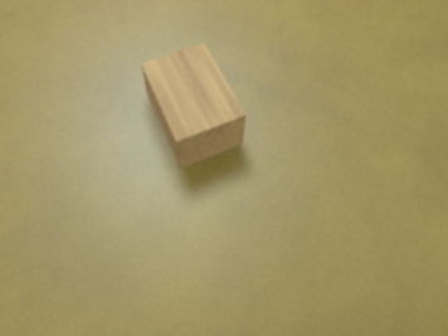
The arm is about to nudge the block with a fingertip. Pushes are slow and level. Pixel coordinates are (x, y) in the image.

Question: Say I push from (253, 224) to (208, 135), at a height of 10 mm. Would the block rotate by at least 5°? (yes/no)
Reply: no
